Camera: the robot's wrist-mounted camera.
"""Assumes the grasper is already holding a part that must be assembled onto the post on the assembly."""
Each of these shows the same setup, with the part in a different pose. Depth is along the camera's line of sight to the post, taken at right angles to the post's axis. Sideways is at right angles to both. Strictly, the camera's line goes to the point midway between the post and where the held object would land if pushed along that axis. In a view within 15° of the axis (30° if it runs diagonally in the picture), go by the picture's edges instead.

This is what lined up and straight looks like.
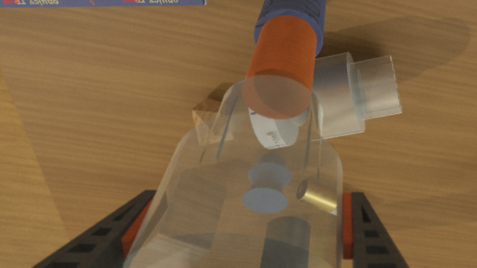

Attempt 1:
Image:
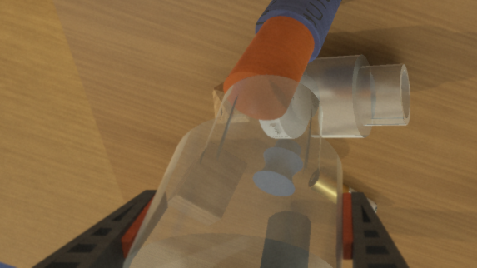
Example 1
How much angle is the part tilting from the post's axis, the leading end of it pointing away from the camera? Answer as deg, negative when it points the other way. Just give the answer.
8

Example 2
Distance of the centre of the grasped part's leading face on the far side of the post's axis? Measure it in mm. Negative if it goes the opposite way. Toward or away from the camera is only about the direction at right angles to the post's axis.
-7
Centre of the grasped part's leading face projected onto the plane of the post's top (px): x=280, y=96

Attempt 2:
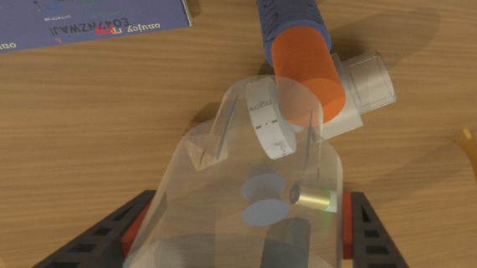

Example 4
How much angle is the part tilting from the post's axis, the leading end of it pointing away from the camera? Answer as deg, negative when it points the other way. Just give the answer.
2

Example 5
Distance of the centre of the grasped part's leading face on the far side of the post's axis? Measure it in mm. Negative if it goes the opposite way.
-8
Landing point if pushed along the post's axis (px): x=270, y=98

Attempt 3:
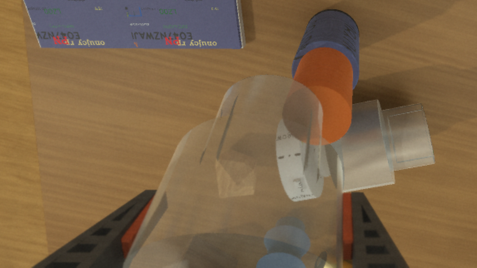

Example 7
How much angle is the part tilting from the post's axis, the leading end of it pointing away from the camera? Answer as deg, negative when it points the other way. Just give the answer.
-12
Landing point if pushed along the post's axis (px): x=275, y=106
